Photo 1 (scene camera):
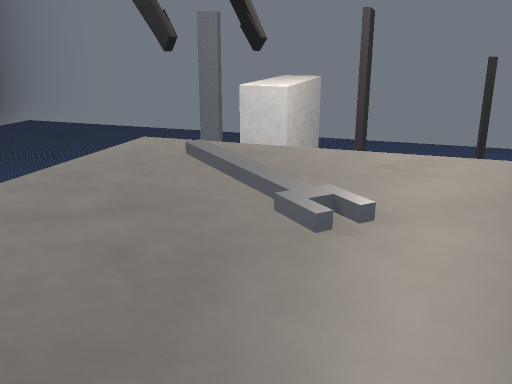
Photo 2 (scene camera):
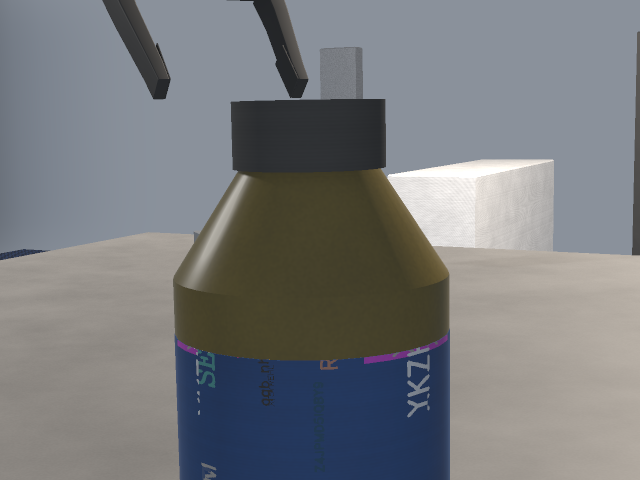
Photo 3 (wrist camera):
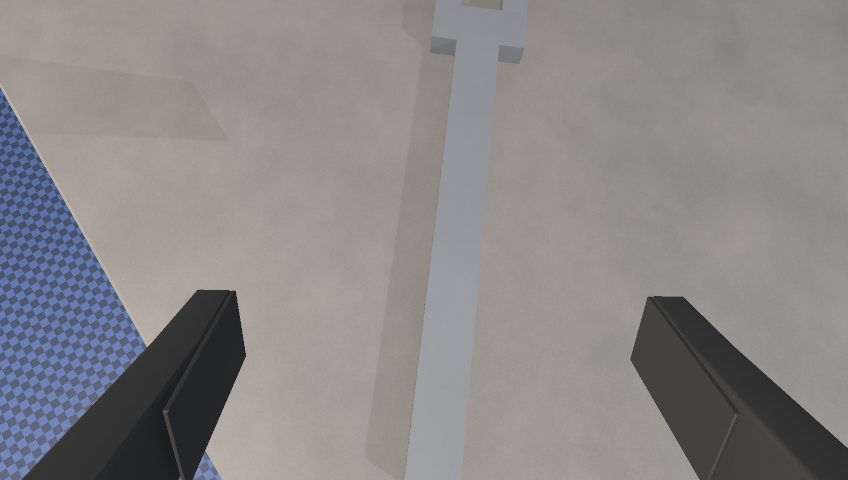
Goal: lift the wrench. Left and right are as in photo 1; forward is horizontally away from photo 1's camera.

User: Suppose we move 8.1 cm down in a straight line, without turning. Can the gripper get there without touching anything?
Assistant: Yes.
